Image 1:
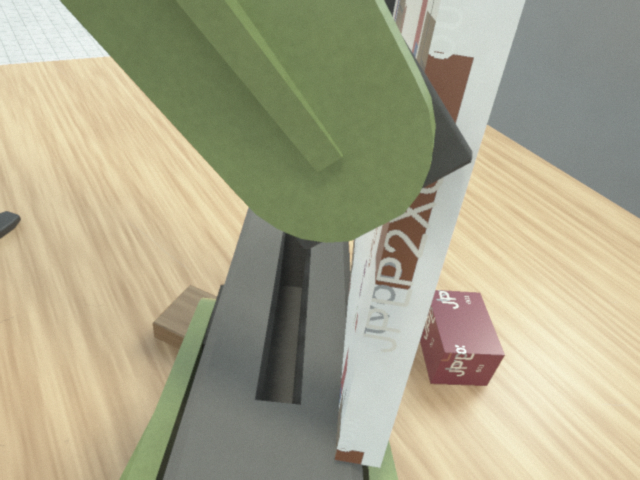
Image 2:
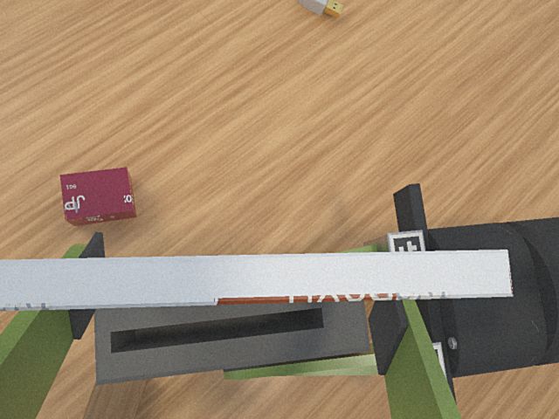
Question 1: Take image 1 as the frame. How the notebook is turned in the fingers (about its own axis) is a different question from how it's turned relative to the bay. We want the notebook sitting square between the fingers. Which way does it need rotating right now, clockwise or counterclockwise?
It needs rotating clockwise, by 9°.
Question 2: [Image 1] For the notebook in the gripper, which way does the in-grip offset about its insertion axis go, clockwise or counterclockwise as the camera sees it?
counterclockwise
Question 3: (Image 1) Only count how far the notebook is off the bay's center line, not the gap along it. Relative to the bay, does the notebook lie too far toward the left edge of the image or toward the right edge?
It lies too far toward the right edge.
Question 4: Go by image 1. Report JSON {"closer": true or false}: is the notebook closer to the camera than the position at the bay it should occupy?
{"closer": true}
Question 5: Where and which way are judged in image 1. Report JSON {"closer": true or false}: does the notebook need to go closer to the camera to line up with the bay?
{"closer": false}
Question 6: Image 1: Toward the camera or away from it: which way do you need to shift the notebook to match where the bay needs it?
Away
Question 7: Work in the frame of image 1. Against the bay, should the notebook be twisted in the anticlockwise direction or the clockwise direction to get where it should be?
anticlockwise
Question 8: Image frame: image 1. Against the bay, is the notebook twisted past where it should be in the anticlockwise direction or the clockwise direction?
clockwise
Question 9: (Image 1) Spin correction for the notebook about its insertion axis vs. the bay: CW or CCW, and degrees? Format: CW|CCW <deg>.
CCW 5
